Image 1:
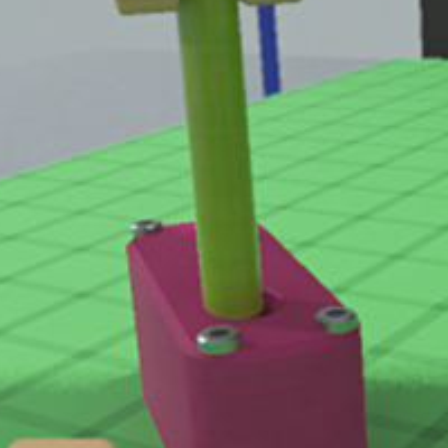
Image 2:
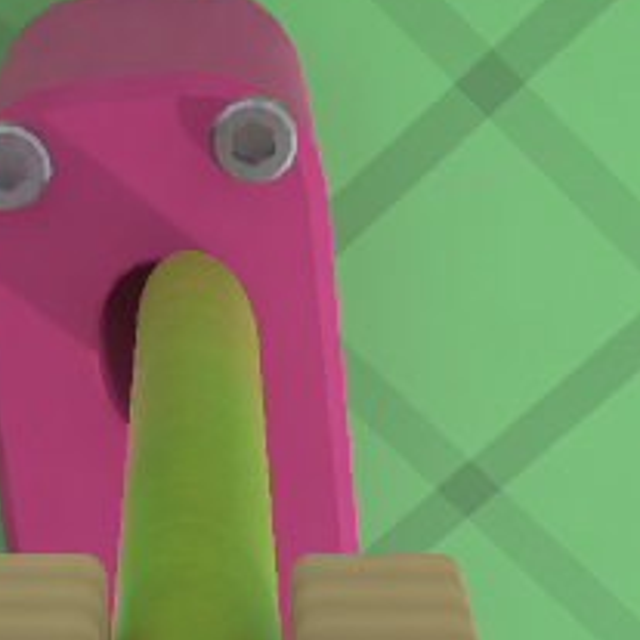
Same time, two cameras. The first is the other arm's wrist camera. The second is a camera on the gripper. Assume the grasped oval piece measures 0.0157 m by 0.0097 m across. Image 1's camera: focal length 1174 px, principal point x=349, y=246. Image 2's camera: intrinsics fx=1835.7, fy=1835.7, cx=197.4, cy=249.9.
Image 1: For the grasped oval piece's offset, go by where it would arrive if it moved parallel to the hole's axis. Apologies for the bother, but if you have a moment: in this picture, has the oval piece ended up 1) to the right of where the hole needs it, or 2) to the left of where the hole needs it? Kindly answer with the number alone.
2

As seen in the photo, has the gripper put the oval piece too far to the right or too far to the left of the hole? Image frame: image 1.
It has put it too far to the left.

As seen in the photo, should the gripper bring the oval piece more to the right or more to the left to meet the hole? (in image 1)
It should bring it more to the right.

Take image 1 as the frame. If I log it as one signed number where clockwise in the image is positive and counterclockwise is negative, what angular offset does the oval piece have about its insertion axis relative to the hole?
-2°

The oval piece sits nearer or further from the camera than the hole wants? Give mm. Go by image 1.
Nearer, 2.1 mm.

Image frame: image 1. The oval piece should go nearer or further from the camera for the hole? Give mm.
Further, 2.1 mm.

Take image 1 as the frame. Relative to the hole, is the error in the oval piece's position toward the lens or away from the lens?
Toward the lens
